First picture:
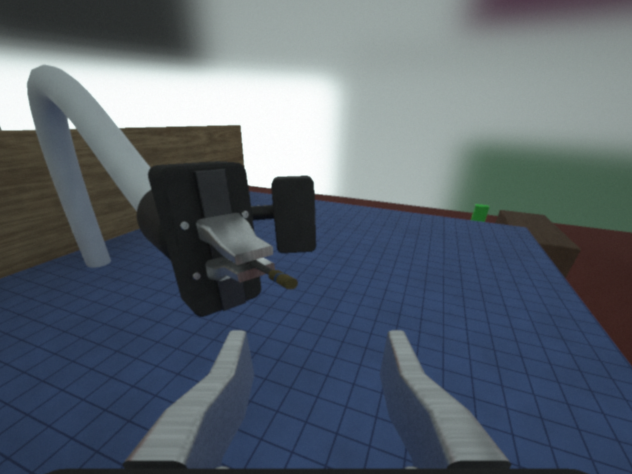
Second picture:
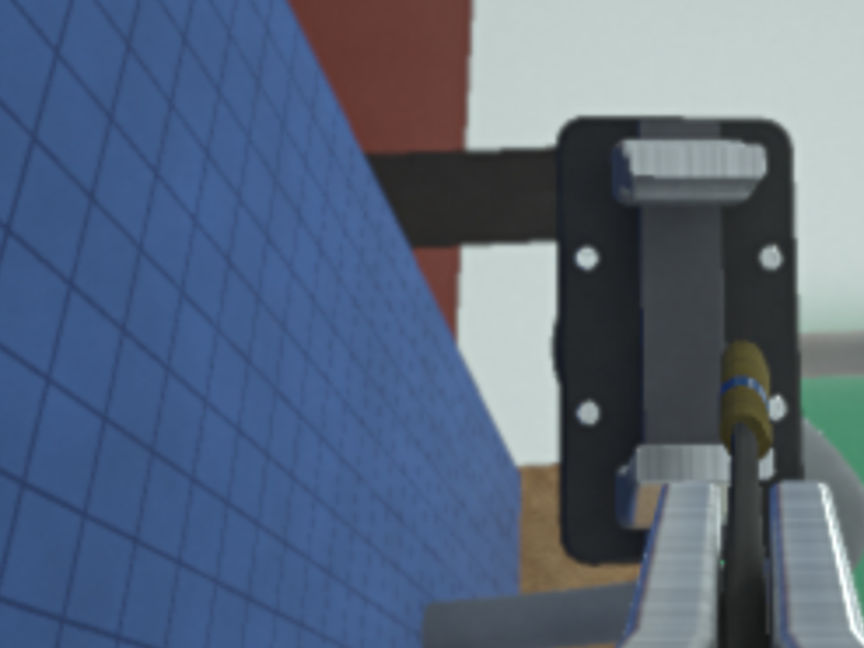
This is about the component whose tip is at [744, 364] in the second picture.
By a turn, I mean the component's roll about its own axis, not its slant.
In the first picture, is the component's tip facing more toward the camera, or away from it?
toward
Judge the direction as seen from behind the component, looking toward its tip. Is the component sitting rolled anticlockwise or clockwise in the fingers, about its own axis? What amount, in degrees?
anticlockwise, 19 degrees
